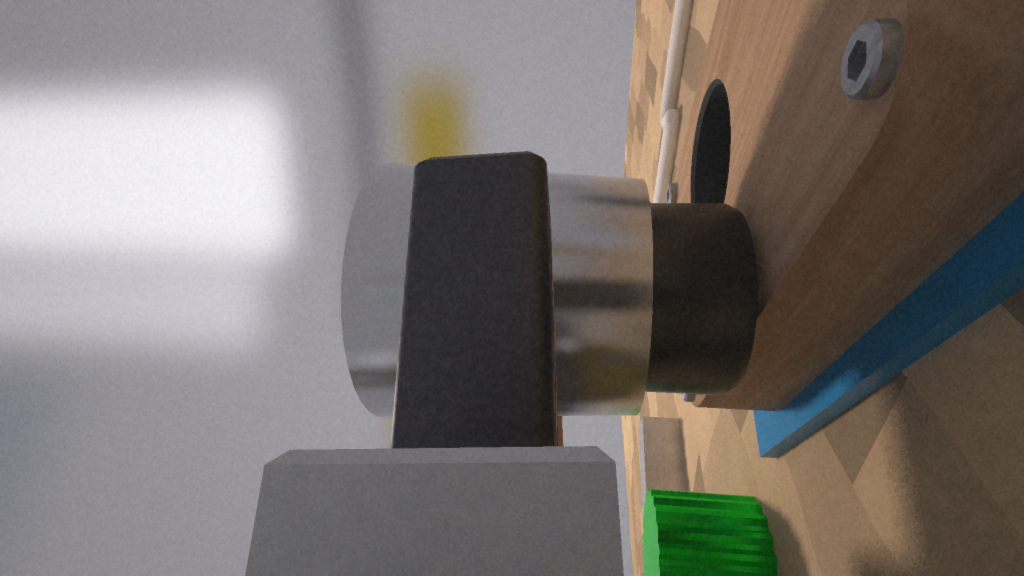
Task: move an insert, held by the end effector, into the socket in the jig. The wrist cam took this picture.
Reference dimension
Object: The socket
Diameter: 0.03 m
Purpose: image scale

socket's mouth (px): (707, 165)
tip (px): (727, 299)
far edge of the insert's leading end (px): (706, 288)
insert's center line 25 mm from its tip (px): (564, 294)
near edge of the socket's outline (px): (728, 156)
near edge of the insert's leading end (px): (756, 314)
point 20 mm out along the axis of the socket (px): (603, 166)
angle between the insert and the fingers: 94.2°
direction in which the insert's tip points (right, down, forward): [0.99, 0.03, -0.12]
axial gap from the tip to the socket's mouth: 1.4 mm
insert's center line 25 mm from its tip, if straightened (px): (564, 294)
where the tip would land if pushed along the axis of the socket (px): (737, 299)

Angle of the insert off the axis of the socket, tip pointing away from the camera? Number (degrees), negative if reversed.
0.0

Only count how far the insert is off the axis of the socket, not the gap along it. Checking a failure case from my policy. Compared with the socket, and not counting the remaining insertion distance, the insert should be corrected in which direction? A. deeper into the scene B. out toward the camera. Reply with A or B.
A
